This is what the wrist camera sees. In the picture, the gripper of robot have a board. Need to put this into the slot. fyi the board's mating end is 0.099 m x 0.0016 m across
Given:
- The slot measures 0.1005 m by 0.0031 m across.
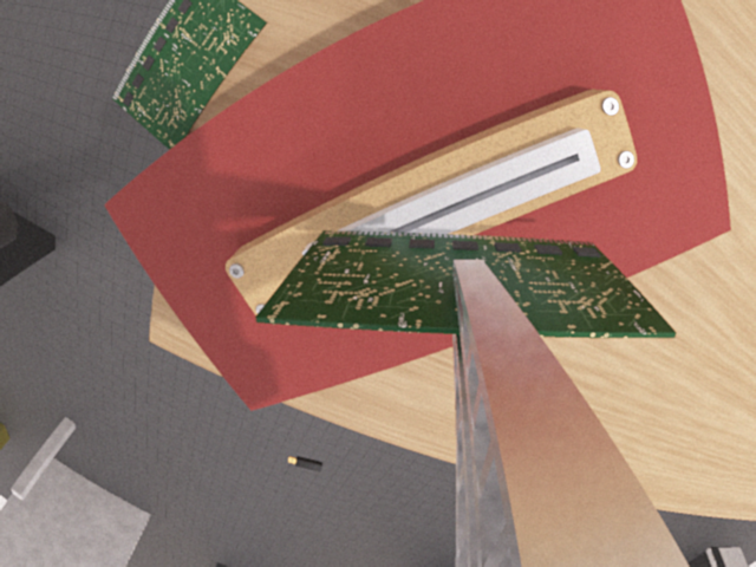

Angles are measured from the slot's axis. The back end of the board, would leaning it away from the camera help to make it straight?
Yes
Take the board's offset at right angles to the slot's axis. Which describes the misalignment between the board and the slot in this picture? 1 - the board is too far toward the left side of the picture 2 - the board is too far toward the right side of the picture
2
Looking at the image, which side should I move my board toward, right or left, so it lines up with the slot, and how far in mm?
Left, 1 mm
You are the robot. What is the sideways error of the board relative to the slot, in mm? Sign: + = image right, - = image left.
+1 mm
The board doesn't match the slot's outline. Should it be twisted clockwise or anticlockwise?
anticlockwise
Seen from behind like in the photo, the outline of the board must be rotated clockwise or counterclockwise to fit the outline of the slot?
counterclockwise
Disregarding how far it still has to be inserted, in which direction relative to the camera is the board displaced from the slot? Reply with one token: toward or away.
away
